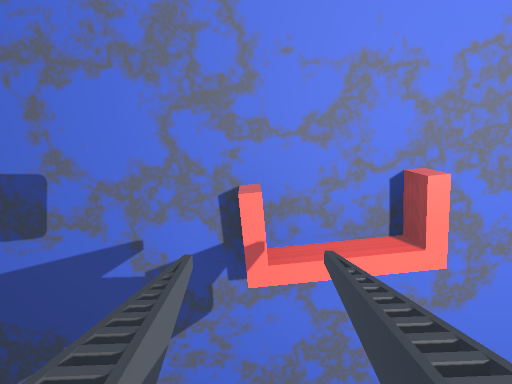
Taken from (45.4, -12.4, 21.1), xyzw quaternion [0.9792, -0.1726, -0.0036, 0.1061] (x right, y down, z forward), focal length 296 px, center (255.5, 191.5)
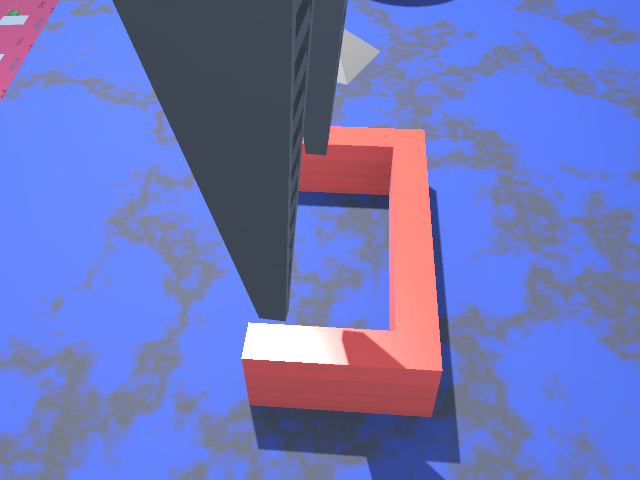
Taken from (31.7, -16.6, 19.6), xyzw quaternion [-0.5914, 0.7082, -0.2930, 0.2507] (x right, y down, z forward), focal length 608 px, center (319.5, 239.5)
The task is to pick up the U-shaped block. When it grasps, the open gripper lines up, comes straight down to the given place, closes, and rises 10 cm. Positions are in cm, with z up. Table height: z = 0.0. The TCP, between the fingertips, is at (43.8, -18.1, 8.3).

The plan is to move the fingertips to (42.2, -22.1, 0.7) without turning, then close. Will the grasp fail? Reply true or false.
true

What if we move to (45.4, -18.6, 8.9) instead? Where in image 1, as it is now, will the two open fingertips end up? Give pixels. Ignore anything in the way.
(227, 265) and (363, 261)

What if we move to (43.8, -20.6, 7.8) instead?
(214, 301) and (336, 297)

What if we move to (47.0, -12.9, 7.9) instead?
(215, 128) and (354, 126)
